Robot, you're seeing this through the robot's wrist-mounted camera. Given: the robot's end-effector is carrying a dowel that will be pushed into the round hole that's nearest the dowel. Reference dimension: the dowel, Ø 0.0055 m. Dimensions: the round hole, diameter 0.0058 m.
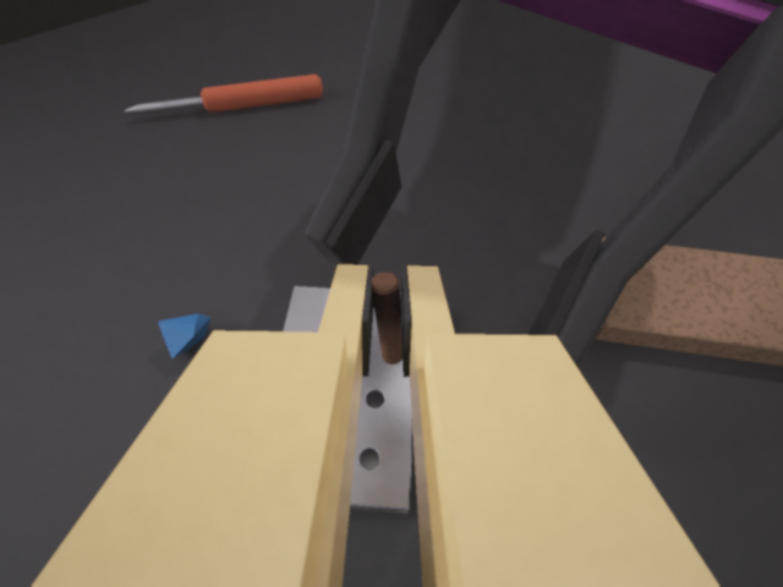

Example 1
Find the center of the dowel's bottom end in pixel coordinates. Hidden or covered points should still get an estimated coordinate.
(393, 355)

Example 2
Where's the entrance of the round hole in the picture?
(375, 398)

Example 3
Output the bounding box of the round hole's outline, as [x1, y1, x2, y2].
[365, 389, 384, 407]

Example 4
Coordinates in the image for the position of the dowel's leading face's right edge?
(402, 355)

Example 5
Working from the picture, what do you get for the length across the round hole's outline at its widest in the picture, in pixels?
19

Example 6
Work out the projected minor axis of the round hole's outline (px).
18

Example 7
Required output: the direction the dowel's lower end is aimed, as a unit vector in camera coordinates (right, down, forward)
[0.05, 0.61, 0.79]

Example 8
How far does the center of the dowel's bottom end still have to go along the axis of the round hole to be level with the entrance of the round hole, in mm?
29.7 mm

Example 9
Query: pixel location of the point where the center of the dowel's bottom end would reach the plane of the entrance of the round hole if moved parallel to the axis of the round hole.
(392, 396)

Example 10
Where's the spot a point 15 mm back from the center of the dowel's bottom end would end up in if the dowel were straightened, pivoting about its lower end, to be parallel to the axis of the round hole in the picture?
(393, 325)

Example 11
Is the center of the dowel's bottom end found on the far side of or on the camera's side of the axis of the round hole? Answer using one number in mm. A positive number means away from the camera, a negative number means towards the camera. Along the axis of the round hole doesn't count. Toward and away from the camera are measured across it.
+0.3

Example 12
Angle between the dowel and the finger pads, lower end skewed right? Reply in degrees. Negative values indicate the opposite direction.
+4

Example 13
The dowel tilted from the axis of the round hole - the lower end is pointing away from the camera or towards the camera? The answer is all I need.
Towards

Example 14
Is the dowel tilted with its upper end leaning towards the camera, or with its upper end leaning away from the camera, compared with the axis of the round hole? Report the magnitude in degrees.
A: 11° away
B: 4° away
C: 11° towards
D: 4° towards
B

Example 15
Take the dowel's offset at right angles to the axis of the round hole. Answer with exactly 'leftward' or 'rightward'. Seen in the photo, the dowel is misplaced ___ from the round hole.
rightward

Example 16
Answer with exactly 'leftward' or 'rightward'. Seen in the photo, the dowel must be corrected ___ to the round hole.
leftward

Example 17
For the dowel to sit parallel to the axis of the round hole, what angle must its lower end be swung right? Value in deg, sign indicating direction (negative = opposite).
-4

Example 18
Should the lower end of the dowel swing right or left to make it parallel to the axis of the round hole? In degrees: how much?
4° left
